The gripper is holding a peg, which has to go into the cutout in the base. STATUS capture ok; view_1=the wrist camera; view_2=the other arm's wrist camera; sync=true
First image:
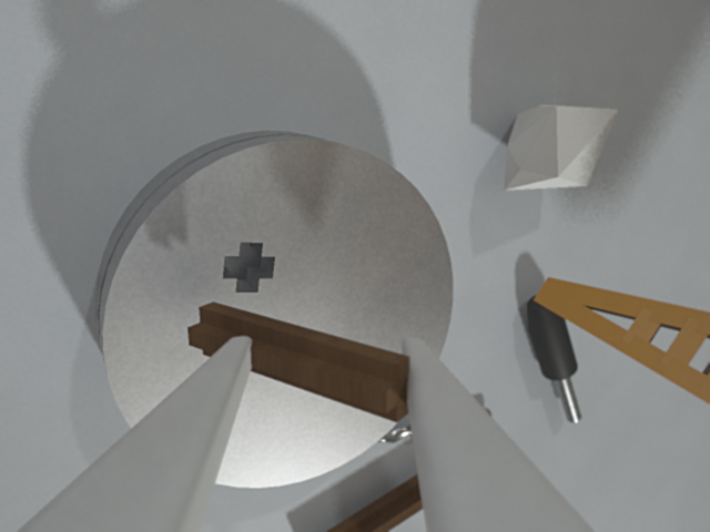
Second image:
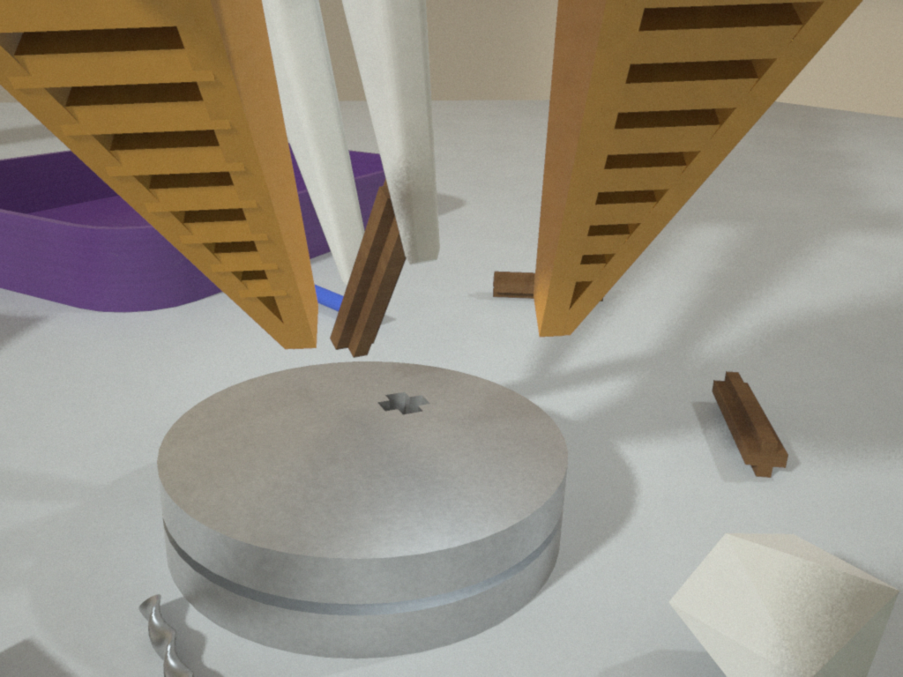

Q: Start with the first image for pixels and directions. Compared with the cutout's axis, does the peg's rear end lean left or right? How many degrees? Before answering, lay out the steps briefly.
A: Tip at (208, 328)
30 mm back along its center line: (374, 380)
If it were straight, that would be at (271, 427)
The difference has a component of 118.7 px right
At about 8.18 px/mm, that's 118.7 / 8.18 = 14.5 mm
Its rear end leans asin(14.5 / 30) = 29° that way, so its tip points left
Answer: right, 29°

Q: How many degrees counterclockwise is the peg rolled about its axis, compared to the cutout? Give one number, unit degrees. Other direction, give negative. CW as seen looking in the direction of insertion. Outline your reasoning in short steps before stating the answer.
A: Across its tip, its midline runs from (206, 304) to (210, 351)
Matched to the cutout, that would run from (208, 303) to (207, 352)
So it's rolled about 8° counterclockwise
Answer: 8

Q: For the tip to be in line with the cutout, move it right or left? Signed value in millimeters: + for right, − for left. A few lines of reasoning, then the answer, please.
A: Tip at (208, 328), cutout at (249, 267)
Gap along the axis ≈ 9.6 mm
Pushed straight in, it lands at (194, 306)
Its miss has a component of 57.5 px left
Scale that way ≈ 6.08 px/mm
Offset = 57.5 / 6.08 = 9.5 mm
Answer: 9.5

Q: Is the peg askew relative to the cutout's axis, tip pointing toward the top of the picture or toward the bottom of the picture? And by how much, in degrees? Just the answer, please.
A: down, 1°

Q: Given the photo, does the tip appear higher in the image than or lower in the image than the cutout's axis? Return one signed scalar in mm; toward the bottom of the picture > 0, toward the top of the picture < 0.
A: 5.4
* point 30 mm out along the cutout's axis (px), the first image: (317, 334)
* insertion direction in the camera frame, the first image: [-0.43, -0.28, 0.86]
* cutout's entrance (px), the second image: (403, 403)
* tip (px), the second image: (351, 341)
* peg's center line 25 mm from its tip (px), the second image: (389, 236)
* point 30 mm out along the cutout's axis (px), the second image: (406, 238)
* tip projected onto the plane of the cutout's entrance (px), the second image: (352, 389)
